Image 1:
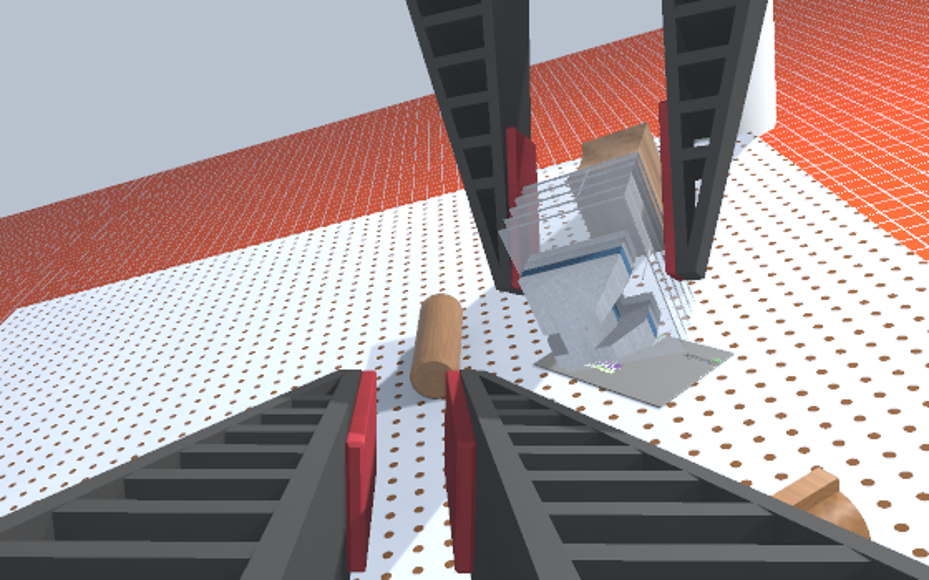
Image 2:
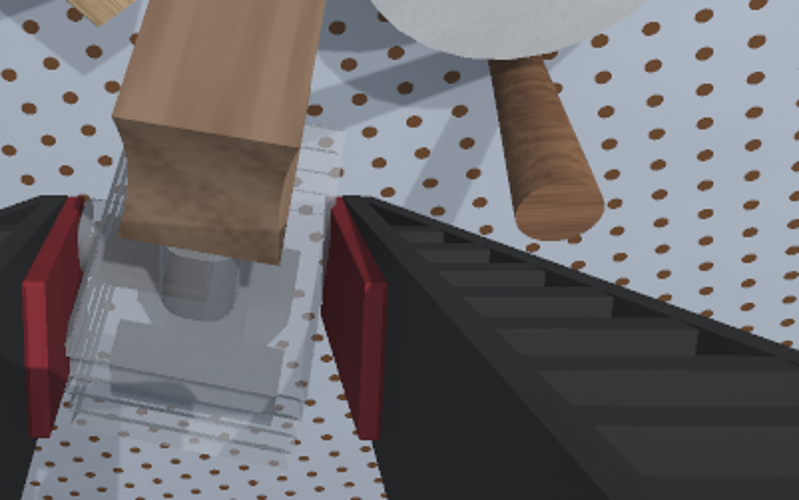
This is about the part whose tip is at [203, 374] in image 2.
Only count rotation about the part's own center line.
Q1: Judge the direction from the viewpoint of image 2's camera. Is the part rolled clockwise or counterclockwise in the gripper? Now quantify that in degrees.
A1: clockwise, 11°
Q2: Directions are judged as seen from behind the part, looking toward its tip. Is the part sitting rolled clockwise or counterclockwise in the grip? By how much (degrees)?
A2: clockwise, 11°
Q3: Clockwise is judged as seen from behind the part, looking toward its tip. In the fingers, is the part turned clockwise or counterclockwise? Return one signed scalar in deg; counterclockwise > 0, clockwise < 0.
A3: -11
